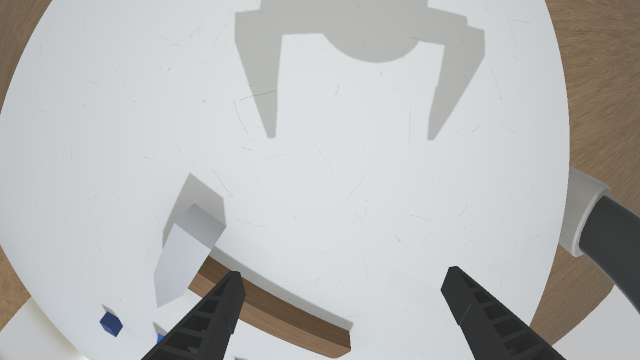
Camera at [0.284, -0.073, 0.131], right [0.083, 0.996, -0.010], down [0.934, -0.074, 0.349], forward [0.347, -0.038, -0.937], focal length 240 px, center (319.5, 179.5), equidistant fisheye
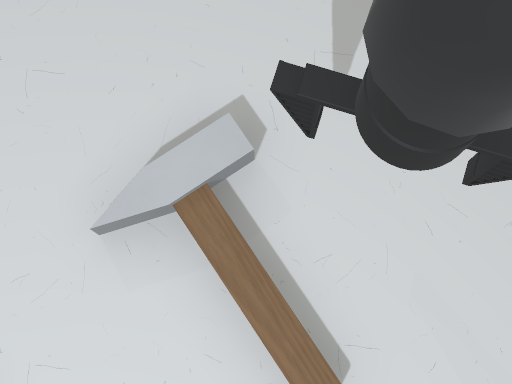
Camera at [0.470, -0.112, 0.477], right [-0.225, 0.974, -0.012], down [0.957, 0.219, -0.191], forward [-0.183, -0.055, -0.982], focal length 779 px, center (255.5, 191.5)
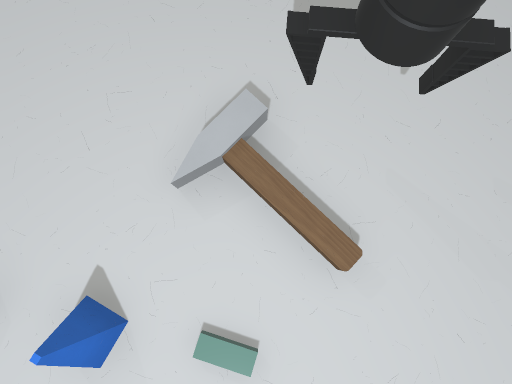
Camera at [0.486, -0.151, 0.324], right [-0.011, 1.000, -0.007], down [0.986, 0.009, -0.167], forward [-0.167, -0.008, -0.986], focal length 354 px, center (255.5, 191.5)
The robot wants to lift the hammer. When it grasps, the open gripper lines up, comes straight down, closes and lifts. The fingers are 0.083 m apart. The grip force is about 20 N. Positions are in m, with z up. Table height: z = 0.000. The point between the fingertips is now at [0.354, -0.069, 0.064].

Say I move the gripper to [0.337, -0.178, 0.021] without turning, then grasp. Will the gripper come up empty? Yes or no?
Yes

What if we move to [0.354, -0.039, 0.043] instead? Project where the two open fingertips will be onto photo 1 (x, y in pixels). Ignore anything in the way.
[318, 251] and [477, 241]

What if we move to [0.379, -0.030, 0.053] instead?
[340, 301] and [484, 283]

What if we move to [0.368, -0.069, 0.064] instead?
[251, 305] and [437, 299]

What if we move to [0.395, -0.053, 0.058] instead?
[297, 329] and [448, 317]

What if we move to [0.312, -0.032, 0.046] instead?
[326, 162] and [505, 166]
